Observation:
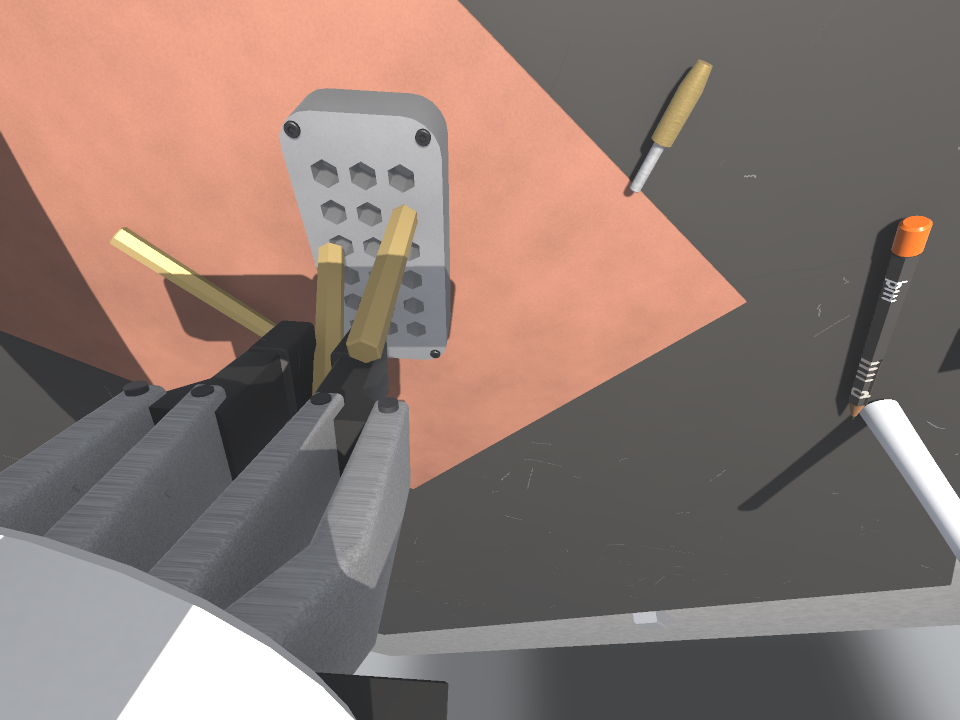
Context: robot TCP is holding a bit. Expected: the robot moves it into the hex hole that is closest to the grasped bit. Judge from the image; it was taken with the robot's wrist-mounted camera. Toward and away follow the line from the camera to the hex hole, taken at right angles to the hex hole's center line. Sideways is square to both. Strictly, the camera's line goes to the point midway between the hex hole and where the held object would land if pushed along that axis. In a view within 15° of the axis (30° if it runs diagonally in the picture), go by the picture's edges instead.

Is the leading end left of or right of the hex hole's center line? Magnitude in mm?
3 mm left

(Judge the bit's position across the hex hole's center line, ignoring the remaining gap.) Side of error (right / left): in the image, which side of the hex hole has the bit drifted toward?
Left

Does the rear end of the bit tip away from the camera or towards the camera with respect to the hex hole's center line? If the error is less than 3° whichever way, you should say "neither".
Away

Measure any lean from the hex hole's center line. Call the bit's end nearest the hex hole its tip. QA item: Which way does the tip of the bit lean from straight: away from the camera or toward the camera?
The tip leans 6° toward the camera.

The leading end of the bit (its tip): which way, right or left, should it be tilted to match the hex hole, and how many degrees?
Right, 17°

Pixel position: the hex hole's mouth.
(341, 246)

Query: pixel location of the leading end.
(331, 250)

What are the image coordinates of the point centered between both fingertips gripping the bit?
(336, 358)

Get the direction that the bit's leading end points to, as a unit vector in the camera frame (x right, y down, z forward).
[-0.13, -0.88, 0.45]

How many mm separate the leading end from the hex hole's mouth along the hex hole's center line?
3 mm

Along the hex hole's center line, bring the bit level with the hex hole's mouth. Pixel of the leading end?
(333, 245)
